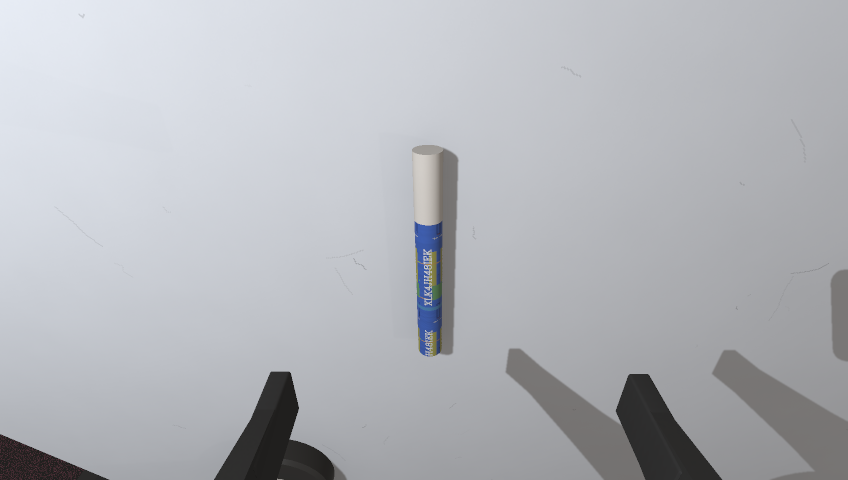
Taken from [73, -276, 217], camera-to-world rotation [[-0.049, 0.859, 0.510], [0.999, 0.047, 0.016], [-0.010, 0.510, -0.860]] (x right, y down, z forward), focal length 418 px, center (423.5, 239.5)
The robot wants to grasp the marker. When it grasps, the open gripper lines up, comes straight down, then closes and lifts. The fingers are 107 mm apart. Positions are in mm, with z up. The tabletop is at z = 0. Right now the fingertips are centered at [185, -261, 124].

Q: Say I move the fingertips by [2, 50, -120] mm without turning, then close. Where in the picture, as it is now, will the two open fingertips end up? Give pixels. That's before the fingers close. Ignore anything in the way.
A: [439, 228] and [624, 228]

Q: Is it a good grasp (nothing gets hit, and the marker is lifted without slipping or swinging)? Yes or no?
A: No

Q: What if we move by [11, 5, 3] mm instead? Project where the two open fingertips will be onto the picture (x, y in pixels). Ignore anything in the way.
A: [312, 420] and [630, 422]

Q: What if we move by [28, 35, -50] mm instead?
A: [406, 346] and [636, 348]

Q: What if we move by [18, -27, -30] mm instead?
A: [254, 356] and [514, 358]

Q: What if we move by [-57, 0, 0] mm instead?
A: [271, 241] and [685, 243]

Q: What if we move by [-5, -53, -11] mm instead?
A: [148, 346] and [458, 348]

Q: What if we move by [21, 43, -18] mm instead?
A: [424, 393] and [698, 395]

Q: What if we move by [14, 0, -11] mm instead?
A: [307, 392] and [598, 394]

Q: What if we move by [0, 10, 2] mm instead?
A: [323, 396] and [652, 399]
